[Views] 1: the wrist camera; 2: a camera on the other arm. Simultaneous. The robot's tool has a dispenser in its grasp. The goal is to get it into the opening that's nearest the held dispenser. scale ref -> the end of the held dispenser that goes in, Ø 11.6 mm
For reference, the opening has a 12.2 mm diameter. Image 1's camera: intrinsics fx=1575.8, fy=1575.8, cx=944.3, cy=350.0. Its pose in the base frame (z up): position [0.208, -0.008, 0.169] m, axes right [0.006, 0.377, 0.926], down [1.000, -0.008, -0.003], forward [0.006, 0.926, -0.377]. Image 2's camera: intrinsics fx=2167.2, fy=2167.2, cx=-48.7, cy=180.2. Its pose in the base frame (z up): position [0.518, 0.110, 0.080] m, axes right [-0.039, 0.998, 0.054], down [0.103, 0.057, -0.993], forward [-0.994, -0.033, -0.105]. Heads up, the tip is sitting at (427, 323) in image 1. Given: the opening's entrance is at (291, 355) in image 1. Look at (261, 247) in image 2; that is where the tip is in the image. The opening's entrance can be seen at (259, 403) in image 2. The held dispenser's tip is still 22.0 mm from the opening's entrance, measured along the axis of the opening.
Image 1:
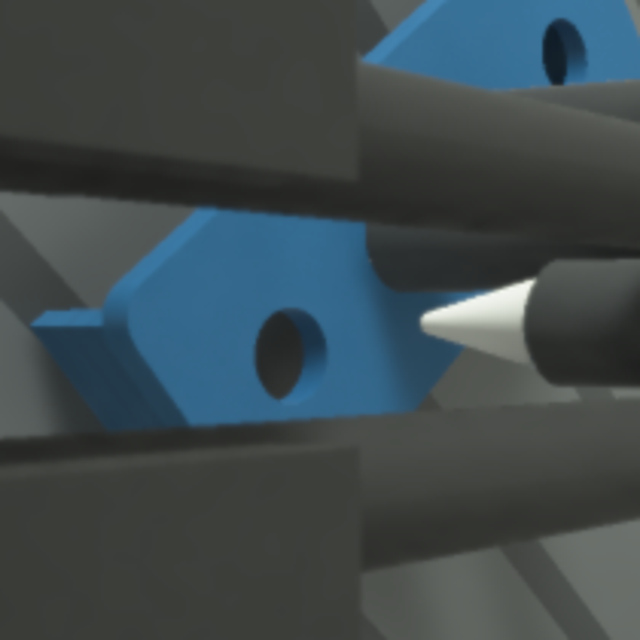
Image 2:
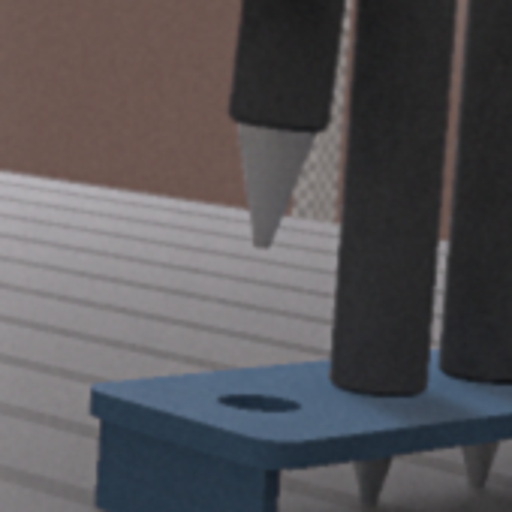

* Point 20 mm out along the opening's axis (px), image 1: (418, 355)
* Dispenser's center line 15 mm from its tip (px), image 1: (534, 323)
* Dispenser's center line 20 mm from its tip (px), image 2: (279, 110)
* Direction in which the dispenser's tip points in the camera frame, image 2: [-0.11, 0.99, 0.12]
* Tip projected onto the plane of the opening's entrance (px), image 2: (251, 397)
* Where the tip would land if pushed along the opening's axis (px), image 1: (286, 324)
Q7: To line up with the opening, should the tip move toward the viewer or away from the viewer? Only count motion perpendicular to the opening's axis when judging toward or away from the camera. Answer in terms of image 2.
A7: Toward
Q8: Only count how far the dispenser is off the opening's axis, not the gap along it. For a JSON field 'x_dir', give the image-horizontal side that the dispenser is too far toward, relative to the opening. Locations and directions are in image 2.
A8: left
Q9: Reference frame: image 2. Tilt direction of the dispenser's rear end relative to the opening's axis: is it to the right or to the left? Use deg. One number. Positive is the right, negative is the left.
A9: 3
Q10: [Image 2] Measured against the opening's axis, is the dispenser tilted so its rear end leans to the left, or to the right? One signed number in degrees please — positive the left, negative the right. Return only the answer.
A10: -3
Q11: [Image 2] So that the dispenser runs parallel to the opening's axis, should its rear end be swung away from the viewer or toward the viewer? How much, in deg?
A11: 0°
